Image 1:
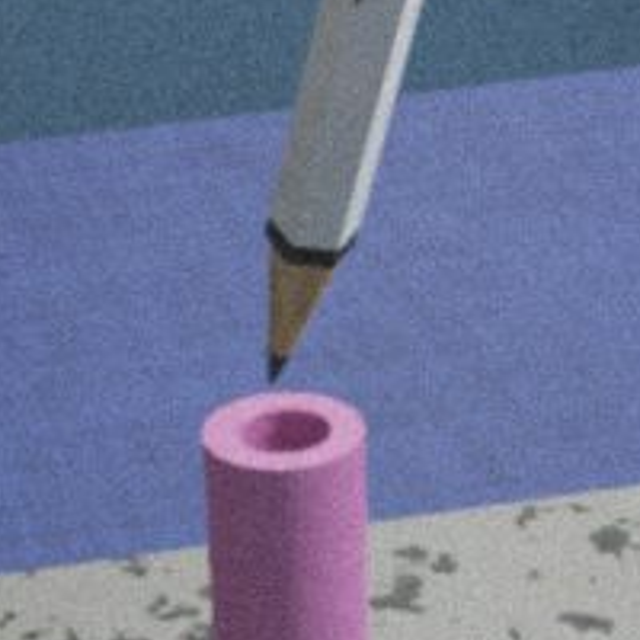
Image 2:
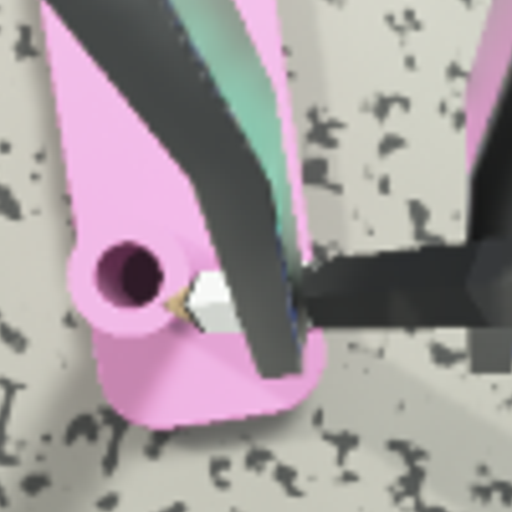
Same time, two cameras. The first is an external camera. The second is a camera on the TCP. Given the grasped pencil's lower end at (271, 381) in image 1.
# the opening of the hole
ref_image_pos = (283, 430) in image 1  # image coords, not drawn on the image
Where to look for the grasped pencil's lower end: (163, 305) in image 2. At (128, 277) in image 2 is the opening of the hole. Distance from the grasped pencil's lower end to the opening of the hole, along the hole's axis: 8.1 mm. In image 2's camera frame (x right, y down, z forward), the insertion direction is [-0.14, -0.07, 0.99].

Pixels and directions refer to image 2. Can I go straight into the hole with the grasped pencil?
Not yet. Swing the grasped pencil's back end 22.1 deg left and 2.0 deg down in the image, pivoting on its leading end. Shift the grasped pencil 4.8 mm left and 3.4 mm up in the image. Then push it straight in.
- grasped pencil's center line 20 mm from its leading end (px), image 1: (314, 217)
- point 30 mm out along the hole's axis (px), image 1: (273, 126)
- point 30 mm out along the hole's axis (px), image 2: (102, 276)
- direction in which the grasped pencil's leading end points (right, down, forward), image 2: [-0.50, -0.02, 0.87]
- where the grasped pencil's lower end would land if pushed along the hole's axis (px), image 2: (168, 304)
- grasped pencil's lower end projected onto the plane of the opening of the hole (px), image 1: (274, 461)

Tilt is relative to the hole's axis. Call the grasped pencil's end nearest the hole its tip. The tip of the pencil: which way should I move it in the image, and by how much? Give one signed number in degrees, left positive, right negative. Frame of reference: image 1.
-11.6°

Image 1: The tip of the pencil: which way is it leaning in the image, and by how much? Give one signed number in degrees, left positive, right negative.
11.6°
